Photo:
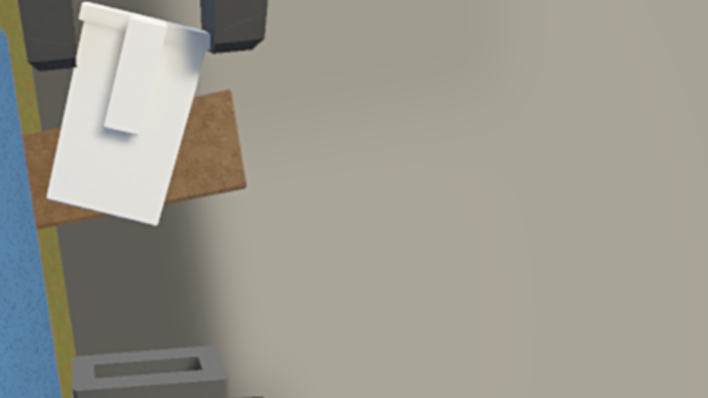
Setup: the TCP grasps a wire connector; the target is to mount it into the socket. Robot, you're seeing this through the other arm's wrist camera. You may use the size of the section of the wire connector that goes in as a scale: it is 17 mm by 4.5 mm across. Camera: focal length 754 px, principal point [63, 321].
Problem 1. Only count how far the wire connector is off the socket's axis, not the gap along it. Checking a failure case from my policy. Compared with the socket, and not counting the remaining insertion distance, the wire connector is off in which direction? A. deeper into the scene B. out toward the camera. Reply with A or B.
A
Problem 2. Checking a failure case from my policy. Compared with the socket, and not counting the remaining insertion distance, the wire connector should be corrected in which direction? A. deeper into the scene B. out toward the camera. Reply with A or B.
B
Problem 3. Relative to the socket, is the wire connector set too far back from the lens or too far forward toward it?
Too far back from the lens, 3.3 mm.
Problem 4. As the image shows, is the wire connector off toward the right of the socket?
No
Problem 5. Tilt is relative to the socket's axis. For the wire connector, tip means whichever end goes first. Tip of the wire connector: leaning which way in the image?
Left
